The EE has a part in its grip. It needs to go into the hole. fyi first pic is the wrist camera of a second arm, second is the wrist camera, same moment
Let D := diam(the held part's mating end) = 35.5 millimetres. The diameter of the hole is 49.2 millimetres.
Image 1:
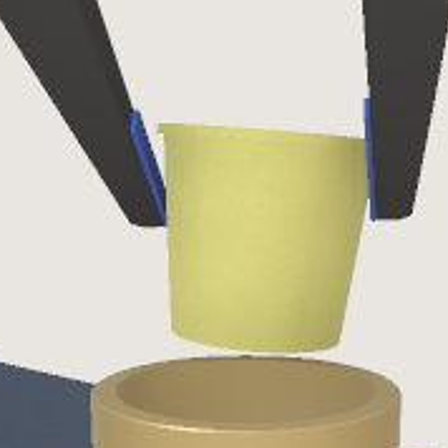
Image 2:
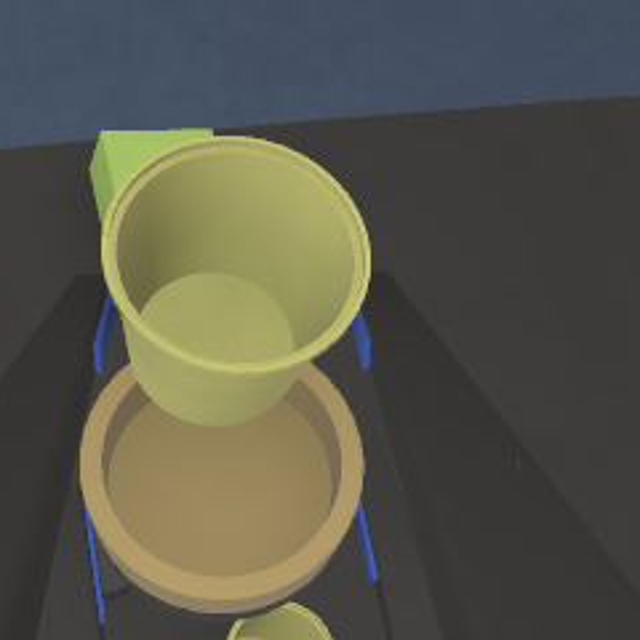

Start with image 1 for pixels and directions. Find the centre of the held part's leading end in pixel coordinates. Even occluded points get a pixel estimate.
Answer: (255, 333)

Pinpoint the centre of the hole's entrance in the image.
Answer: (246, 387)

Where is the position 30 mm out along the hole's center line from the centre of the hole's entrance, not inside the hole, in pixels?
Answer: (246, 227)

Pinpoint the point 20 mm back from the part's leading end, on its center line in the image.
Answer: (262, 239)

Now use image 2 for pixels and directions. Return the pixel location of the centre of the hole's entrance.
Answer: (222, 459)

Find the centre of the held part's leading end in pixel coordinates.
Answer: (214, 346)

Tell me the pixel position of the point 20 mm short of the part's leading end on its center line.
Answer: (224, 304)

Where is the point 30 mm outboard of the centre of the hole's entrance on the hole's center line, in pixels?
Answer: (226, 409)

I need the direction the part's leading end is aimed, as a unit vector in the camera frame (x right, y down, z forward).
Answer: [-0.14, 0.54, 0.83]

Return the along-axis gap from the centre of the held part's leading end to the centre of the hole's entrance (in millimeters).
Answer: 6

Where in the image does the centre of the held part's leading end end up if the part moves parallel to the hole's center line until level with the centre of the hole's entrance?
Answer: (213, 357)

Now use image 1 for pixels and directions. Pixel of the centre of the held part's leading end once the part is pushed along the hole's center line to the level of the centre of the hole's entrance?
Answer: (255, 361)

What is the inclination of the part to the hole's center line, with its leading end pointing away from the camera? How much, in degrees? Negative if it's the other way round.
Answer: 1

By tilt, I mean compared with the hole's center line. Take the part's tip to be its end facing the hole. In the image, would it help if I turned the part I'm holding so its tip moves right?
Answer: Yes

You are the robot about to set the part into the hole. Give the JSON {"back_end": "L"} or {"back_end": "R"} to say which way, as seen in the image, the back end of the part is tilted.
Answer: {"back_end": "R"}

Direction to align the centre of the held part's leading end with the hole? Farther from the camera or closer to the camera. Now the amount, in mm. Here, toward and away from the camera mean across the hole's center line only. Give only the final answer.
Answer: 23 mm closer

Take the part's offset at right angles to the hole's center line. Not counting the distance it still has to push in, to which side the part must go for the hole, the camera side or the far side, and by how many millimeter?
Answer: To the camera side, 23 mm.
